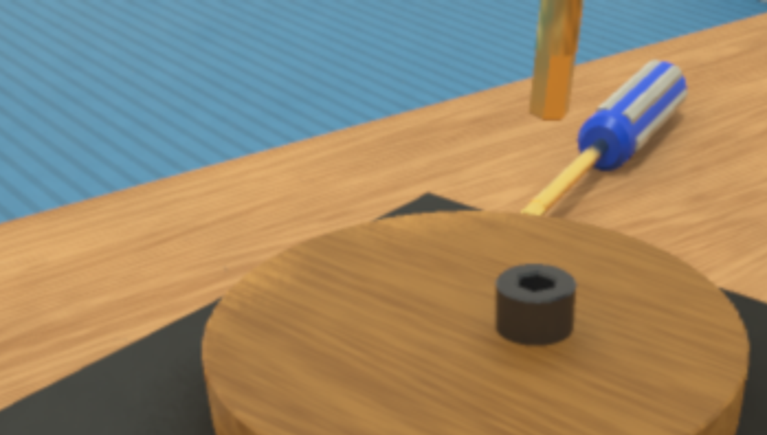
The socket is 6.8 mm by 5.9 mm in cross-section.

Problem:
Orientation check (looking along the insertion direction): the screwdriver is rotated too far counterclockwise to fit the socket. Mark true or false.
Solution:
False
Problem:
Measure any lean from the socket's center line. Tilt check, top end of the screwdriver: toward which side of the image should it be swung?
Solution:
Left
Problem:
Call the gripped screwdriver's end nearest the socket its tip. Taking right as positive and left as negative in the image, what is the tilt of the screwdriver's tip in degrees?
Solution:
-4°
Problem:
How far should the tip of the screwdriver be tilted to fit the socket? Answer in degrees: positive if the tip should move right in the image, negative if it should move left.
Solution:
+4°
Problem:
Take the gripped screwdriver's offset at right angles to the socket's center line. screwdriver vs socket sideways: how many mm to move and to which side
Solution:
1 mm, left
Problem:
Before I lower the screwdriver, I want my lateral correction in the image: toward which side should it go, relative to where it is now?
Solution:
The left.
